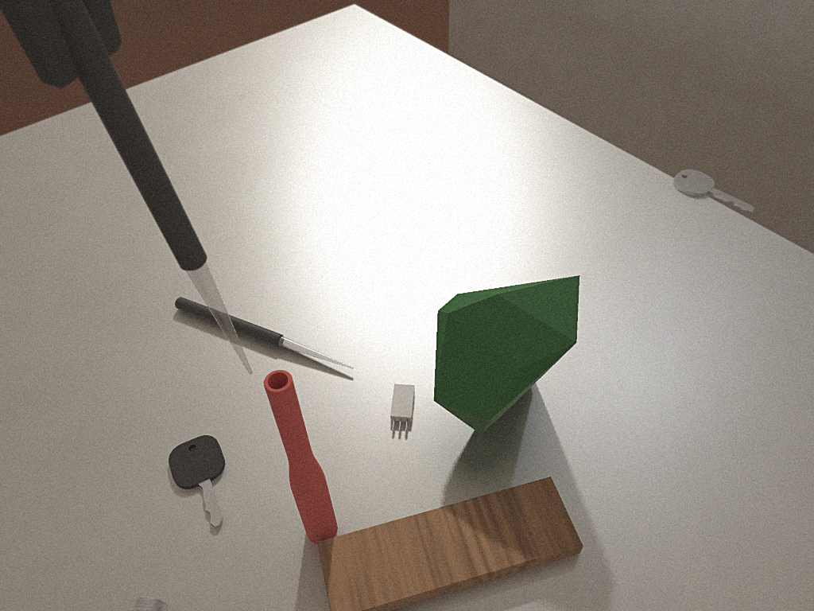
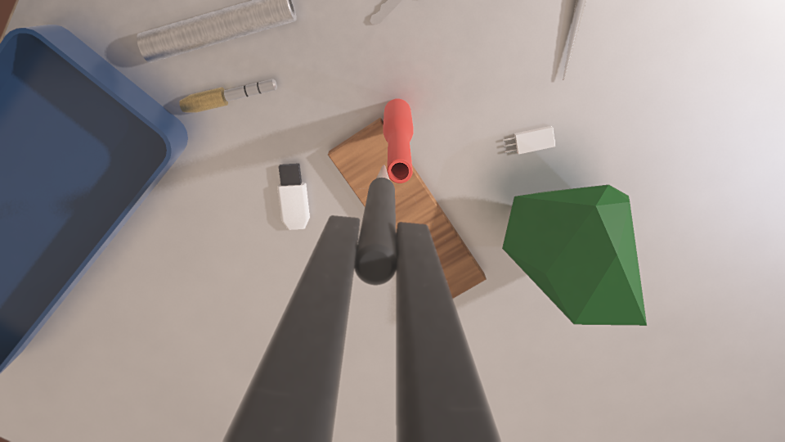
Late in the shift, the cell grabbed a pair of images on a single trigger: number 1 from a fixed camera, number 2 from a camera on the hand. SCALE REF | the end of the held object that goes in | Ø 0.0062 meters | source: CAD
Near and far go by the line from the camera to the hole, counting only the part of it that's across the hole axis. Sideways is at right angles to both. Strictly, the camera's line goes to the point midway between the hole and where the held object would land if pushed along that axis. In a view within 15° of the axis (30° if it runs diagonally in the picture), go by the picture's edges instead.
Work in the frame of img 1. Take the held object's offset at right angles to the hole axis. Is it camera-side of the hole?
Yes.
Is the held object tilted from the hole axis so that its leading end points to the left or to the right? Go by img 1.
Right
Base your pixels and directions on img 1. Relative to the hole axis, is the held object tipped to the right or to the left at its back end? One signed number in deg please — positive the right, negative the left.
-6
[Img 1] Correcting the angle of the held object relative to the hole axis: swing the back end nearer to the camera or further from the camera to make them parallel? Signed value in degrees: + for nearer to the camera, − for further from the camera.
+5
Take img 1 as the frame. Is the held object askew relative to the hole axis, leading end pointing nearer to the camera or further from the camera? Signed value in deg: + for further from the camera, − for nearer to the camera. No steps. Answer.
-5
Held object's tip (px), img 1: (250, 372)
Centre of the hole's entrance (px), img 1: (277, 380)
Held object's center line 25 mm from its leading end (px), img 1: (224, 322)
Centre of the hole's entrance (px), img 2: (399, 171)
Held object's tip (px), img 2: (383, 166)
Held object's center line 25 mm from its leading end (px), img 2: (382, 177)
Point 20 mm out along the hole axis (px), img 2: (400, 186)
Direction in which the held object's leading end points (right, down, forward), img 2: [0.00, -0.22, 0.97]
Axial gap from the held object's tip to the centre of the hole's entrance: 11 mm
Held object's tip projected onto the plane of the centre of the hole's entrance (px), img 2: (384, 159)
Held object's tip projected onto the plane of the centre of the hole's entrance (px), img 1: (257, 391)
